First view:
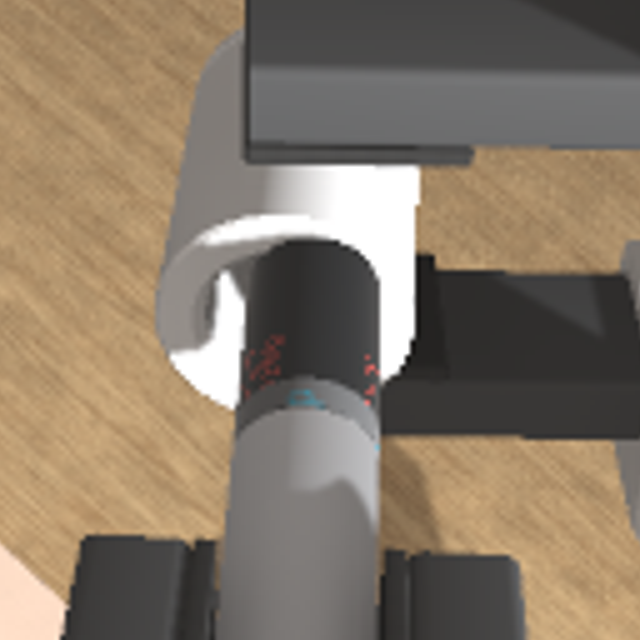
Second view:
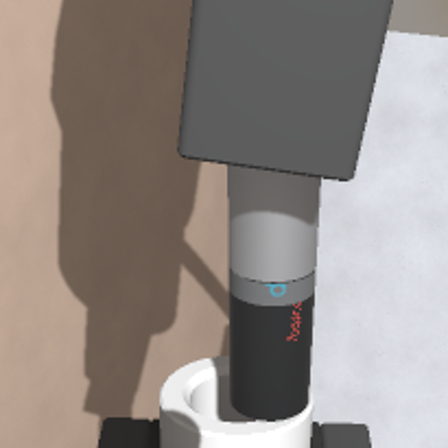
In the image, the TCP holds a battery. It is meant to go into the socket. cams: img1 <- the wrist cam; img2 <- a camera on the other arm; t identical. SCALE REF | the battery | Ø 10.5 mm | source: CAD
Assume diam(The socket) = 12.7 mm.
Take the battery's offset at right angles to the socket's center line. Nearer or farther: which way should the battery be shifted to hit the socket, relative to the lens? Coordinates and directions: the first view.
Farther
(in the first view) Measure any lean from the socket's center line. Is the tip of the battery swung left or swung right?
It's swung left.
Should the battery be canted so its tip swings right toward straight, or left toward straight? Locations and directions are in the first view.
Right
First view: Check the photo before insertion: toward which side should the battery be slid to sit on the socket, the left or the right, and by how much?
The left, 2.2 mm
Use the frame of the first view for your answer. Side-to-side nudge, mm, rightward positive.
-2.2 mm
